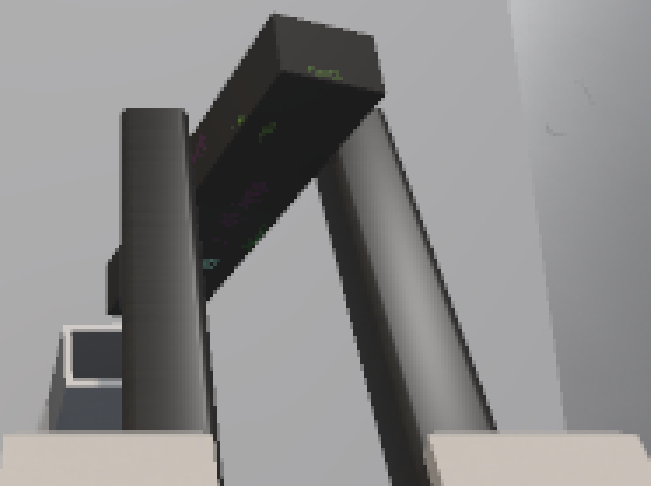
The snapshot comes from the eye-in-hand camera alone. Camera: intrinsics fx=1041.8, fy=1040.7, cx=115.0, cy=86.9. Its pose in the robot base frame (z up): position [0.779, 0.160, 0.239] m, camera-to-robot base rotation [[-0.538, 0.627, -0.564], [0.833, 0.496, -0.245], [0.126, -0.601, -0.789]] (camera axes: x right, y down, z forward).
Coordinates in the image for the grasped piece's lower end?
(146, 295)
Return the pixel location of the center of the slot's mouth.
(108, 354)
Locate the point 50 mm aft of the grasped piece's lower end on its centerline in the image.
(273, 127)
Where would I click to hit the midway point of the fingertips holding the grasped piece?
(250, 134)
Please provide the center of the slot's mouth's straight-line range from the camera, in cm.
21.5 cm
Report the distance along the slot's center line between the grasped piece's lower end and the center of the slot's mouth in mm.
38 mm
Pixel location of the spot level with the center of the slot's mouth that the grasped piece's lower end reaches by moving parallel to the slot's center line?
(117, 380)
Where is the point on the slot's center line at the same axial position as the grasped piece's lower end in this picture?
(135, 266)
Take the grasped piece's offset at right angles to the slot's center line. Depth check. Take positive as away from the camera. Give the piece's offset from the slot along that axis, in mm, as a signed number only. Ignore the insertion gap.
-4
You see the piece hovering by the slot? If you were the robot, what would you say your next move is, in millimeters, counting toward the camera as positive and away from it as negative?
-4 mm
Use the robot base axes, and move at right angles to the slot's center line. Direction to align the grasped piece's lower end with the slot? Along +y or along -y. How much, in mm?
-y, 4 mm
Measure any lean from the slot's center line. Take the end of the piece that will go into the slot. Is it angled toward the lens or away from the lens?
Toward the lens
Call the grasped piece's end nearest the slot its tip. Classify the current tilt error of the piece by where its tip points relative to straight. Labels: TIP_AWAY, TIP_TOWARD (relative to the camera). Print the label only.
TIP_TOWARD
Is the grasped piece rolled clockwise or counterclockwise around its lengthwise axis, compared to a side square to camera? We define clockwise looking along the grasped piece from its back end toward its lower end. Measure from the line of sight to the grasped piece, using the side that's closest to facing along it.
counterclockwise
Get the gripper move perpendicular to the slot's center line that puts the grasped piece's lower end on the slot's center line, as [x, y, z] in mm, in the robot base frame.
[-3.4, -4.4, 0.0]
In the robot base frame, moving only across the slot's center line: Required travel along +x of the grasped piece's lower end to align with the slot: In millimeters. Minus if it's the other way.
-3
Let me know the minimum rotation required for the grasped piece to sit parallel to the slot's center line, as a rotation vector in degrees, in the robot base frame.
[9, 7, 0]
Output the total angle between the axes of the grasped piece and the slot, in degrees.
11.2°
